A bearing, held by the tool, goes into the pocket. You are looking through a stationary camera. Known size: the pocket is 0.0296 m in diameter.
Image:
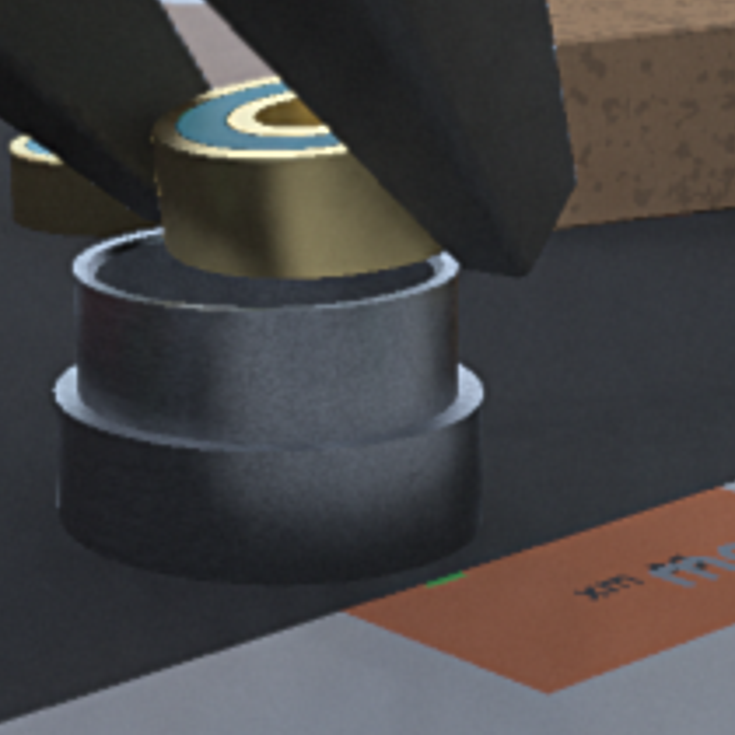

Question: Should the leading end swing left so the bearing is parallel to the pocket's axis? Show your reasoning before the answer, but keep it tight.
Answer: Leading end at (328, 224)
10 mm back along its center line: (316, 114)
If it were straight, that would be at (327, 111)
The difference has a component of 10.5 px left
At about 11.77 px/mm, that's 10.5 / 11.77 = 0.9 mm
Its upper end leans asin(0.9 / 10) = 5° that way, so its leading end points right
=> Yes
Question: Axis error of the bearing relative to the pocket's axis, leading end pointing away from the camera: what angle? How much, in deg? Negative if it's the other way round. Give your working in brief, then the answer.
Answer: Leading end at (328, 224)
10 mm back along its center line: (316, 114)
If it were straight, that would be at (327, 111)
The difference has a component of 1.6 px towards the camera
At about 2.05 px/mm, that's 1.6 / 2.05 = 0.8 mm
Its upper end leans asin(0.8 / 10) = 5° that way, so its leading end points away from the camera
=> +5
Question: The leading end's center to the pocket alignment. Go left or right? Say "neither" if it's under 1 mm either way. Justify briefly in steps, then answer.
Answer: Leading end at (328, 224), pocket at (262, 262)
Gap along the axis ≈ 3.5 mm
Pushed straight in, it lands at (329, 262)
Its miss has a component of 66.2 px right
Scale that way ≈ 11.57 px/mm
Offset = 66.2 / 11.57 = 5.7 mm
=> Left
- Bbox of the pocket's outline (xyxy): [95, 225, 434, 304]
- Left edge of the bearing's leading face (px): (164, 239)
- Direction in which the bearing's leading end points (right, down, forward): [0.15, 0.96, 0.24]
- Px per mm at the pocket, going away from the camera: 2.7
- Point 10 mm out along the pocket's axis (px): (260, 151)
